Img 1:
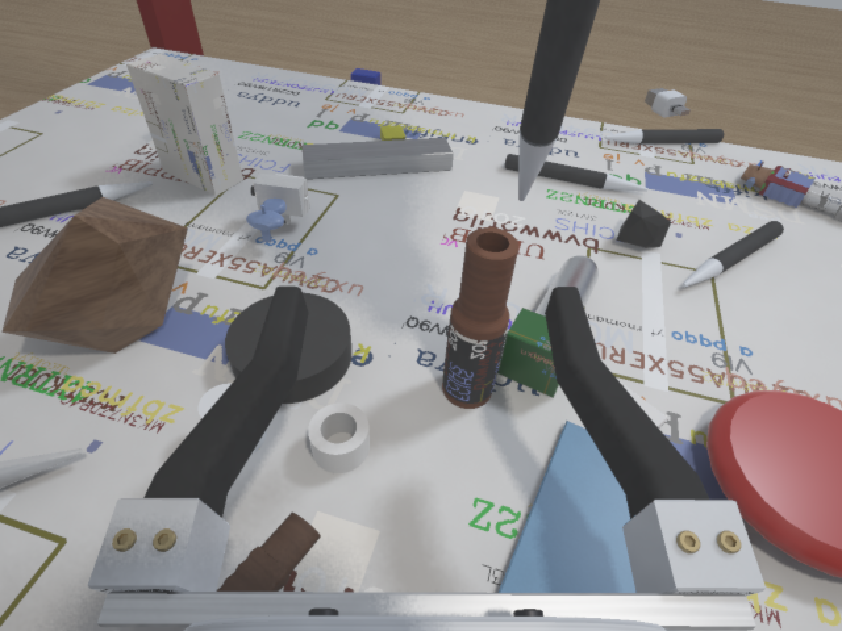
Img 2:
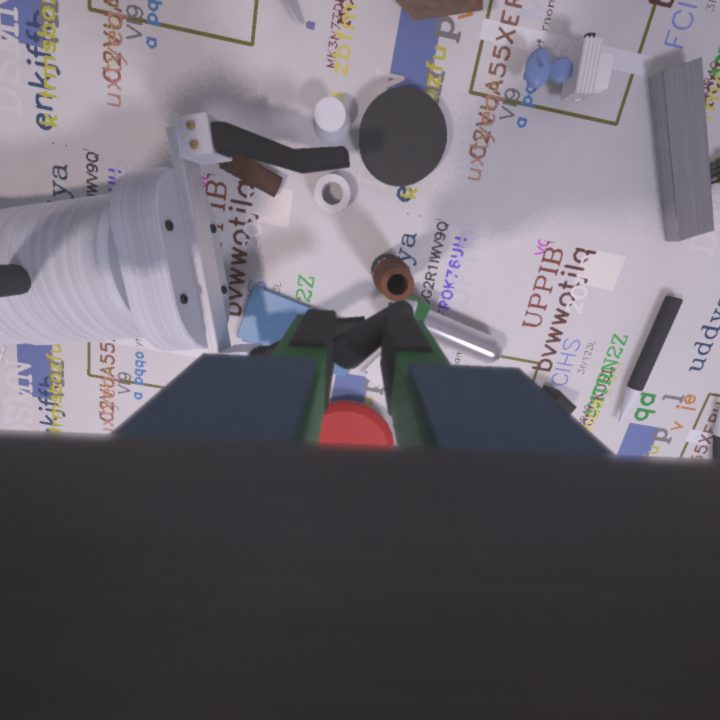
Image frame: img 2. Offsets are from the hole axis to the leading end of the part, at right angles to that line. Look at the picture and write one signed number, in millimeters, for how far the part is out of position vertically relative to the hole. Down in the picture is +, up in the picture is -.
+6.9 mm

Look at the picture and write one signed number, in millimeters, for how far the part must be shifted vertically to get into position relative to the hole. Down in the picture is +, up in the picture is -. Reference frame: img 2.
-6.9 mm

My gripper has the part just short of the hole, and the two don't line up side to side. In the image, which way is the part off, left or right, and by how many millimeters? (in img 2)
Right, 7.4 mm

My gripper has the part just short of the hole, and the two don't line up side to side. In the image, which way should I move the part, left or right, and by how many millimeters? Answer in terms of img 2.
Left, 7.4 mm

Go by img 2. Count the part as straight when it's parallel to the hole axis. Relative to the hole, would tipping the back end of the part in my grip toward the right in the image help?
Yes

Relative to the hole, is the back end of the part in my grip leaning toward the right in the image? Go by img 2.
No
